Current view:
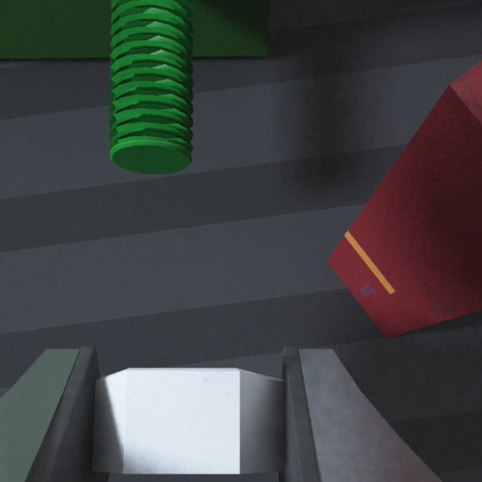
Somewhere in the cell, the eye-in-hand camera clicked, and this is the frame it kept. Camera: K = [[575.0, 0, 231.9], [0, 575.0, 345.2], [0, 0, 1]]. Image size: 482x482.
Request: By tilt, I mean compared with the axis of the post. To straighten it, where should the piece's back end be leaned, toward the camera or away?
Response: It should be leaned away from the camera.
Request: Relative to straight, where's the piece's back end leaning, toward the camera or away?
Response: It's leaning toward the camera.
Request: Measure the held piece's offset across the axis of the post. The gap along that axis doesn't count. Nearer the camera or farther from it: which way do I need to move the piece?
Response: Farther from it.
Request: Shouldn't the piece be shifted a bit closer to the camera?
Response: No
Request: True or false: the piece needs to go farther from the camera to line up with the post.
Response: True
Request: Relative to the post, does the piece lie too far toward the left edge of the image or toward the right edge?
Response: It lies too far toward the right edge.
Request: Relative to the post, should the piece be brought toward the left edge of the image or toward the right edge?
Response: It should be brought toward the left edge.
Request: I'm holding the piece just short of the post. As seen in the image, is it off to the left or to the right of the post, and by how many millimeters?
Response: To the right, 5.1 mm
